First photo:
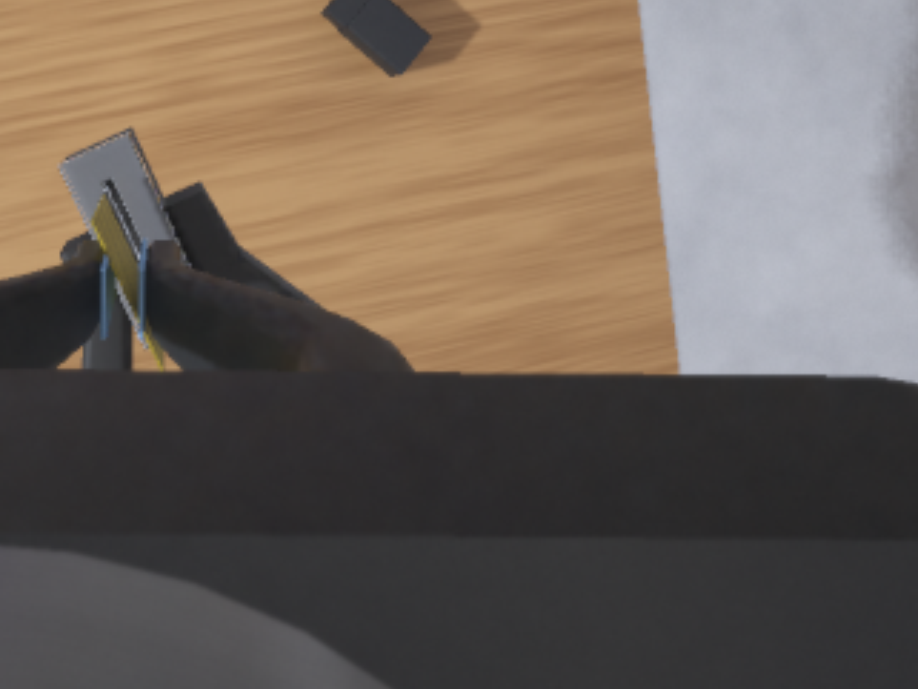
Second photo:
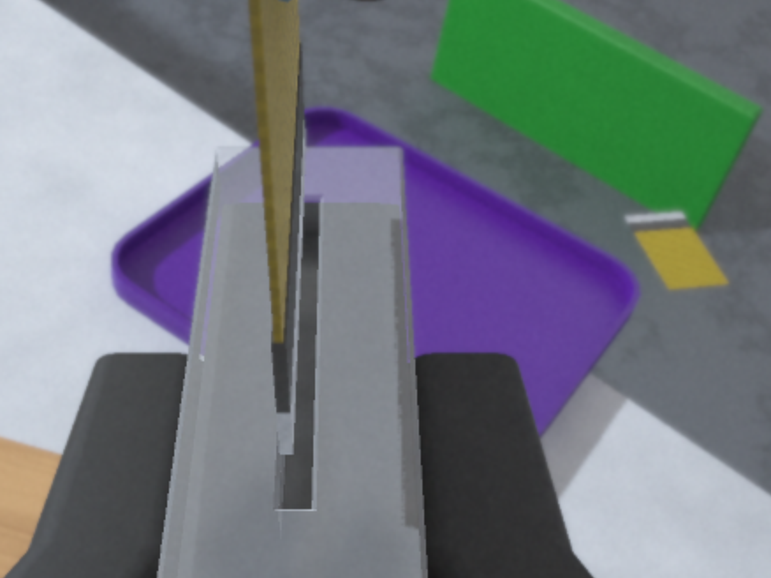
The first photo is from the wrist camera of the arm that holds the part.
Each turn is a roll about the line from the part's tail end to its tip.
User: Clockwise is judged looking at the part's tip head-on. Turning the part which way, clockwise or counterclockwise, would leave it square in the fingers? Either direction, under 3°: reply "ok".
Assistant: Counterclockwise
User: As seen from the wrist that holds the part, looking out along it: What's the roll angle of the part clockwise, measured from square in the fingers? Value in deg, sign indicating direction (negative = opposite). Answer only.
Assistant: -25
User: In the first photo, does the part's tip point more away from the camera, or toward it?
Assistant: Away
